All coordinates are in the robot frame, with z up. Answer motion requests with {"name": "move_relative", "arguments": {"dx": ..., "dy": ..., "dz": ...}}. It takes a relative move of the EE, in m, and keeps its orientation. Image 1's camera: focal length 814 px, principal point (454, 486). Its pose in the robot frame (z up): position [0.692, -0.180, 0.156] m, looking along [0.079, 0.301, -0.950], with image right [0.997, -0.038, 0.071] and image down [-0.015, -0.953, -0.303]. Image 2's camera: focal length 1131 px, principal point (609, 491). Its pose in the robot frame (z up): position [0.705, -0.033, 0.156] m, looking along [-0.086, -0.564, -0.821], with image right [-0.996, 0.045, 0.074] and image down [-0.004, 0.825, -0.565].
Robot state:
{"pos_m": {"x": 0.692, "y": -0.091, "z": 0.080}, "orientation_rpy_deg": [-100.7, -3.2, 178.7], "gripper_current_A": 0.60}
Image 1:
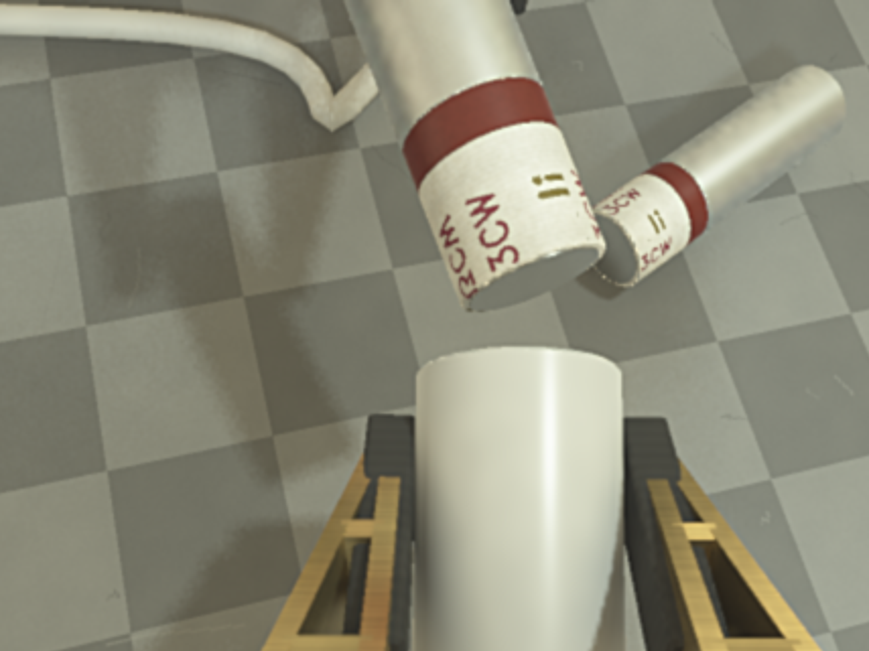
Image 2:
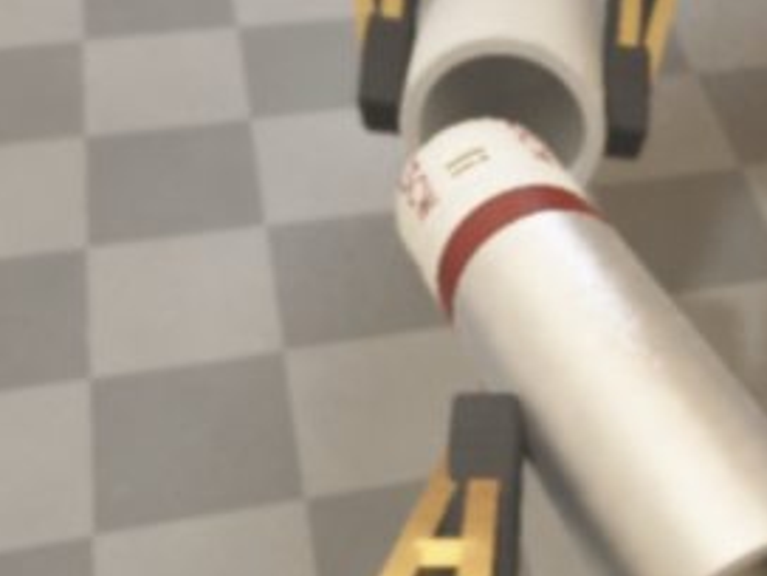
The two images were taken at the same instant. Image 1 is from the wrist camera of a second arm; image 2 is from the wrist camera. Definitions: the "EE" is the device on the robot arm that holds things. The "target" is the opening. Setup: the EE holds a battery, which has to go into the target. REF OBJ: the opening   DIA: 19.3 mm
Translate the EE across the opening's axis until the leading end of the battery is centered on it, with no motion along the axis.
{"name": "move_relative", "arguments": {"dx": -0.002, "dy": 0.000, "dz": 0.001}}
